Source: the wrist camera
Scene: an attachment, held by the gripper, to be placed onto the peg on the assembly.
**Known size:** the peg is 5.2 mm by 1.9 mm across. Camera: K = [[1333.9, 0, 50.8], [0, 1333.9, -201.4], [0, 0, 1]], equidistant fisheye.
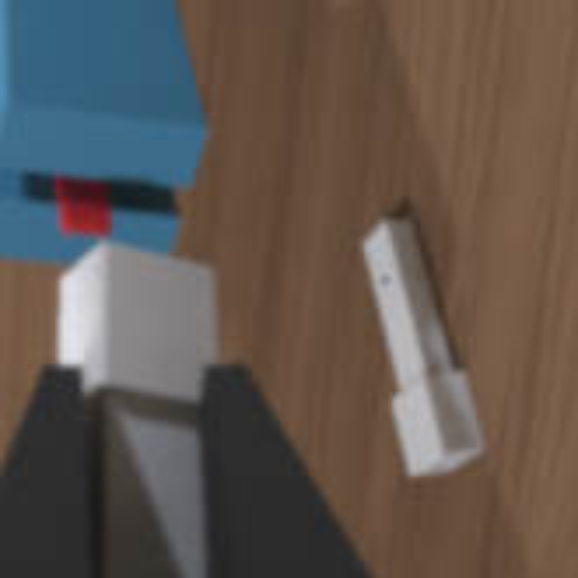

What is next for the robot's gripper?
Swing the attachment's tail end 7 degrees right and 19 degrees to the near side, pivoting on its leading end. Roll it 15 degrees counterclockwise, as seen from its tail end. Move the attachment 4.1 mm left and 10.2 mm to the far side. Then guide it straight on.
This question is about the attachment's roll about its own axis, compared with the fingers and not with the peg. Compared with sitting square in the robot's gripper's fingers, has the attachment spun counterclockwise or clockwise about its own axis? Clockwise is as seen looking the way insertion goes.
Clockwise
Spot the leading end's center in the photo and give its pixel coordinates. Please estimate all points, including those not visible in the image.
x=137, y=273
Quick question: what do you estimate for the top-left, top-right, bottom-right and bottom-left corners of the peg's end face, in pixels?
x=66, y=222, x=111, y=227, x=108, y=238, x=63, y=233
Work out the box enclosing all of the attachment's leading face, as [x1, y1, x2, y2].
[58, 238, 217, 306]
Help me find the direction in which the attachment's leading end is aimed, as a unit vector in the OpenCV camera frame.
[0.02, -0.65, 0.76]
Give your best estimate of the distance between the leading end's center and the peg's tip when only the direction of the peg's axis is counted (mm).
19.3 mm
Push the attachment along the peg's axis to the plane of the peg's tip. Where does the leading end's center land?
x=116, y=147
